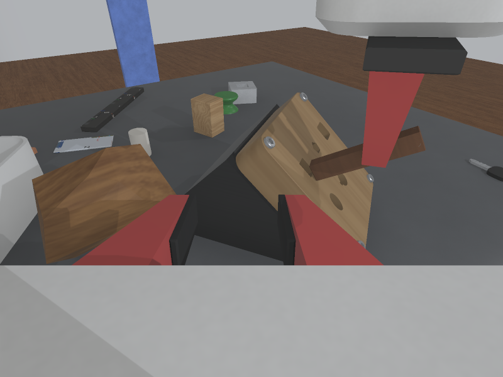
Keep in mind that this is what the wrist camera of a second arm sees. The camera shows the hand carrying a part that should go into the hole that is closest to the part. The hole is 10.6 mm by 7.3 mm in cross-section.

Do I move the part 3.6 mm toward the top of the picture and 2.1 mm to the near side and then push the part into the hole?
Not yet. Tilt the part's rear end 14° toward the top of the picture and 7° to the near side, pivoting on its tip. Roll it 3° clockwise, as seen from its rear end. Then make that move, and slide it straight in.
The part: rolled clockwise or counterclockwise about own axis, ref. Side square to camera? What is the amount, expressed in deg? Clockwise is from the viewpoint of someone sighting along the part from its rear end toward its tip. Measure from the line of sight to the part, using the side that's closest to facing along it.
27° counterclockwise
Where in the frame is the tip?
[313, 170]
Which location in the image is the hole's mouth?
[306, 167]
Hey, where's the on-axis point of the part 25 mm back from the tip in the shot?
[357, 157]
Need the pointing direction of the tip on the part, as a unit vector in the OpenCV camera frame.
[-0.82, 0.25, 0.51]
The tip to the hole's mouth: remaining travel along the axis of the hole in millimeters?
1.6 mm
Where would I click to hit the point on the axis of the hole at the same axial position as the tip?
[308, 166]
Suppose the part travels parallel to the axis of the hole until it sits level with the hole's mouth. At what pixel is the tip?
[311, 171]
